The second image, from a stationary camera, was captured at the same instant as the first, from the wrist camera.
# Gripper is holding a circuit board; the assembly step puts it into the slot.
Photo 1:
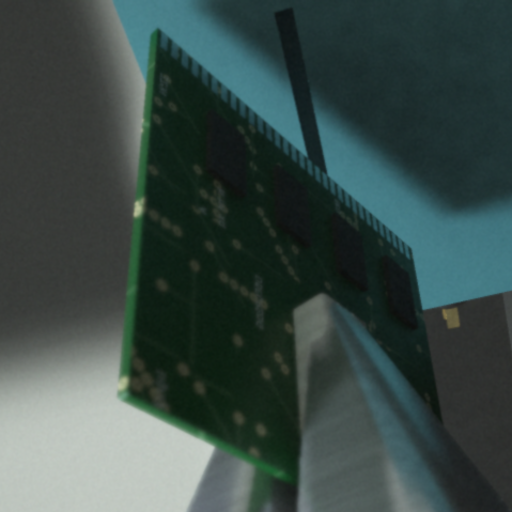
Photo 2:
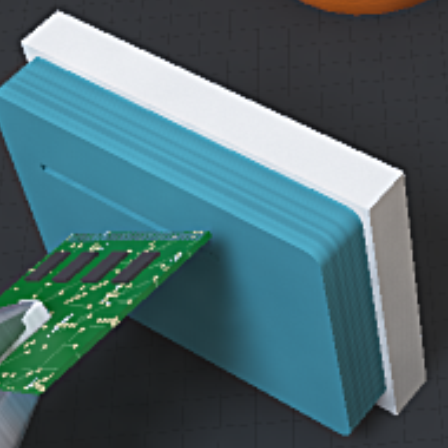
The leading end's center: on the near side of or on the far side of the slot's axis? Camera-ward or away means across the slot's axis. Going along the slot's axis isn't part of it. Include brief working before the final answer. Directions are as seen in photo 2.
Photo 2: leading end at (139, 234), slot at (127, 212)
Photo 1: leading end at (298, 155), slot at (319, 174)
Let g be the gap along the axis, d the offset away from photo 2's camera, and s the offset downward in photo 2
s ≈ 6.4 mm
In photo 2 it looks 1.9 mm out along the axis: 0.91 g + 0.41 d = 1.9
In photo 1 it looks -2.7 mm across the axis (right is positive): 0.8 d + 0.6 s = -2.7
Solving: g = 5.8 mm, d = -8.2 mm
Final answer: near side
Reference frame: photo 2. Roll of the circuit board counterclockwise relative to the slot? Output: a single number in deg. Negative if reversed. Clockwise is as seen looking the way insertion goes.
30
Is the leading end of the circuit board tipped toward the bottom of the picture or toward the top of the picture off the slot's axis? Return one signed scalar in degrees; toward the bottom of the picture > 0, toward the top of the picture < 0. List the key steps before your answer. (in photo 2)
Leading end at (139, 234)
30 mm back along its center line: (61, 303)
If it were straight, that would be at (63, 308)
The difference has a component of 5.2 px toward the top of the picture
At about 3.94 px/mm, that's 5.2 / 3.94 = 1.3 mm
Its back end leans asin(1.3 / 30) = 2° that way, so its leading end points toward the bottom of the picture
Final answer: 2
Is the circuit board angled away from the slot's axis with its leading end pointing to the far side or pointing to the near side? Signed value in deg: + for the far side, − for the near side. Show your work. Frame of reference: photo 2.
Leading end at (139, 234)
30 mm back along its center line: (61, 303)
If it were straight, that would be at (63, 308)
The difference has a component of 2.3 px to the near side
At about 1.37 px/mm, that's 2.3 / 1.37 = 1.7 mm
Its back end leans asin(1.7 / 30) = 3° that way, so its leading end points to the far side
Final answer: 3
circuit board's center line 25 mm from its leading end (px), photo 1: (307, 267)
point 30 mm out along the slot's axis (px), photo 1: (345, 299)
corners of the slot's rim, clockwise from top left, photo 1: (273, 12), (292, 7), (351, 287), (338, 290)
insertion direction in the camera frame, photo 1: [-0.07, -0.82, 0.57]
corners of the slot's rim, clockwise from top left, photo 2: (40, 163), (218, 256), (219, 263), (43, 170)
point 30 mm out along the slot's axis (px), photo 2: (52, 284)
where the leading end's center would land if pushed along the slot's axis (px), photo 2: (154, 220)
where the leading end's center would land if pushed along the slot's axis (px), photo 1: (294, 133)
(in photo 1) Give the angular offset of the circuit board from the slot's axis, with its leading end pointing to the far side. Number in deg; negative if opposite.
0
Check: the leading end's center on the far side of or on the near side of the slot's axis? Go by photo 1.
near side
